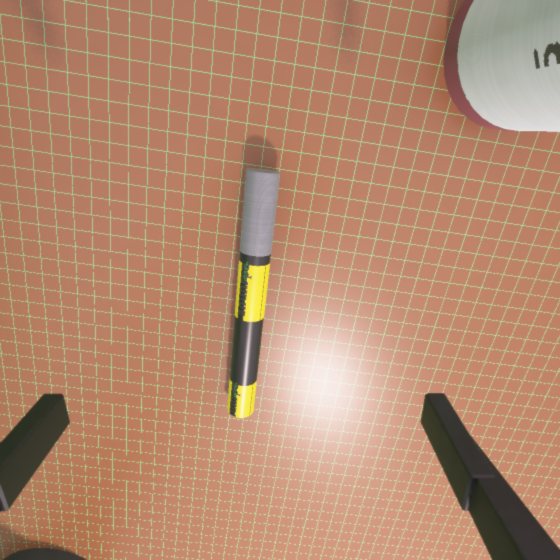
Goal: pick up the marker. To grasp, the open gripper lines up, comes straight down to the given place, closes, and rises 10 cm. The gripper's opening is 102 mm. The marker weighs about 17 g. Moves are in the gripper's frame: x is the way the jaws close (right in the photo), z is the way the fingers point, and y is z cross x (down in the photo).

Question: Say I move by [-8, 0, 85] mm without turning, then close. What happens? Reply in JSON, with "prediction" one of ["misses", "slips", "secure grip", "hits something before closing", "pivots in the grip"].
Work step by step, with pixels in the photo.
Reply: Open fingertips: [140, 292] and [347, 292]
Their height above the table: 22 mm
Way in: clear.
Between the pads: nothing. They close 6 mm short of it.
Answer: {"prediction": "misses"}

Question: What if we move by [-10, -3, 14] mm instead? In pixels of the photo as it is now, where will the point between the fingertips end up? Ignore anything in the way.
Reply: [217, 372]

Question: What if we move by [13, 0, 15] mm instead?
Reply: [289, 377]
